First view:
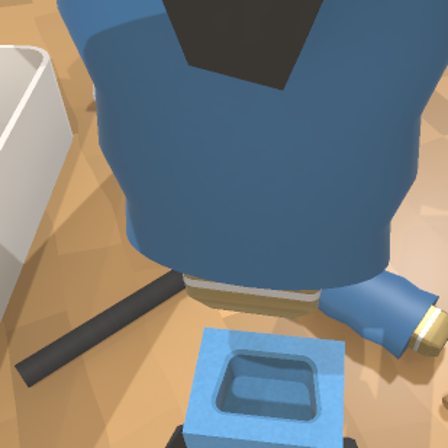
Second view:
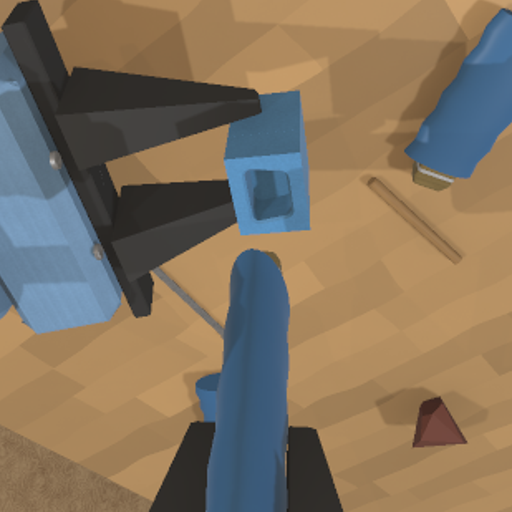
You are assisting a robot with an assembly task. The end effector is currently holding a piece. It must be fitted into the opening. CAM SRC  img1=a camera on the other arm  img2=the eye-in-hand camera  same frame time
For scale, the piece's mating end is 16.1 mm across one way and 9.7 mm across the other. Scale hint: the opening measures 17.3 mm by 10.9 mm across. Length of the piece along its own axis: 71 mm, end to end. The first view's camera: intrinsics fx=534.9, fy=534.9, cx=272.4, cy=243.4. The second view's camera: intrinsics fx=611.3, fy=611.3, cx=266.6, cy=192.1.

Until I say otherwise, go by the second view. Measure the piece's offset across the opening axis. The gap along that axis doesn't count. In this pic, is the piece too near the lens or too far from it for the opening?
Too near
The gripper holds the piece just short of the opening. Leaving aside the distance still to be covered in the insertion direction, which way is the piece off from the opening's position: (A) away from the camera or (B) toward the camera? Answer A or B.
B
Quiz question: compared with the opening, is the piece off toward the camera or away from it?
Toward it
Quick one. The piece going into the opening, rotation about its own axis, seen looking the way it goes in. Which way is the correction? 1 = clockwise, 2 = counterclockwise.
2
